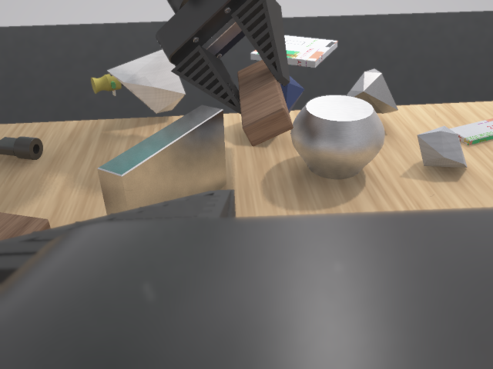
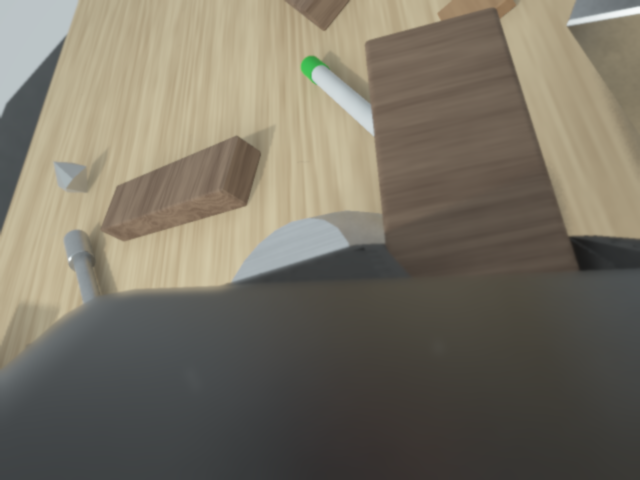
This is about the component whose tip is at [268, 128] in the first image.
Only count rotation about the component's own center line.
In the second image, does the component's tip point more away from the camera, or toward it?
away
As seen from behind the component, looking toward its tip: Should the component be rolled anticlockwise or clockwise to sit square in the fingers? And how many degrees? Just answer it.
clockwise, 15 deg
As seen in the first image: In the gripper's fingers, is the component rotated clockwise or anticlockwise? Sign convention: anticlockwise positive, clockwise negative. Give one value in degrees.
-15
